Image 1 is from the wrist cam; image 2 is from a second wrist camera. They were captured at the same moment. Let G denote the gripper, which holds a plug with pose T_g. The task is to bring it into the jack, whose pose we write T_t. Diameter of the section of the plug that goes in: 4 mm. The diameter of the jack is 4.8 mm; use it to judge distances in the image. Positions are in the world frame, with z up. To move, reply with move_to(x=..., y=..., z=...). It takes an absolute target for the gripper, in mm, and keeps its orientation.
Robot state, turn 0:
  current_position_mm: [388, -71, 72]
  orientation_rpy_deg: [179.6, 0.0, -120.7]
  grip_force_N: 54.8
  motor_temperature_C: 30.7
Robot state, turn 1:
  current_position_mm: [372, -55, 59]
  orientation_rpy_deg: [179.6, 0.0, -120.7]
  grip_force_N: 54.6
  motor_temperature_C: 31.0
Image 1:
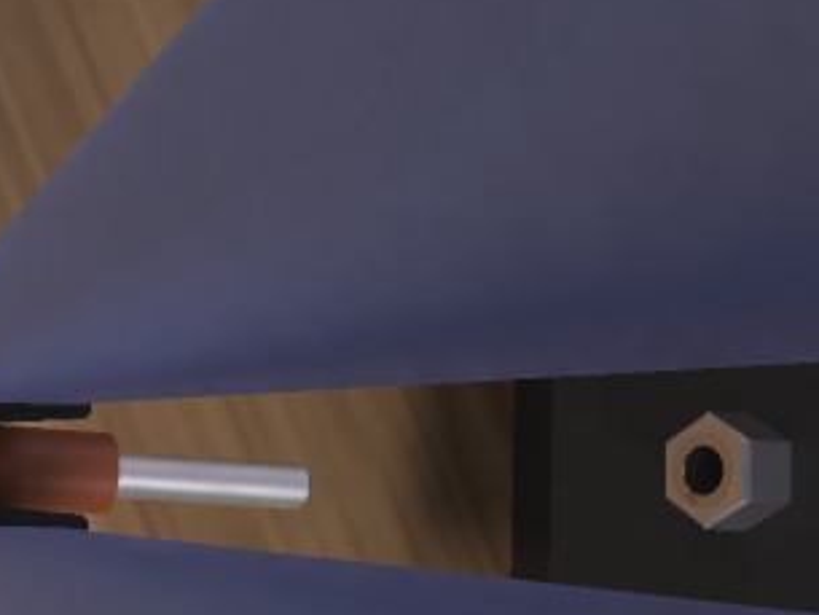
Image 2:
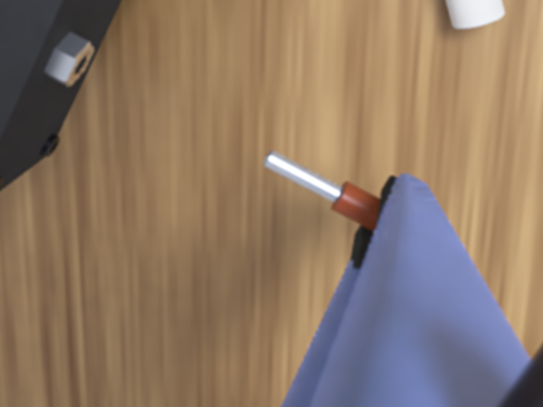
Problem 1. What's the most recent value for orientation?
[179.6, 0.0, -120.7]

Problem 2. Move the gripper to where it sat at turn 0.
move_to(x=388, y=-71, z=72)
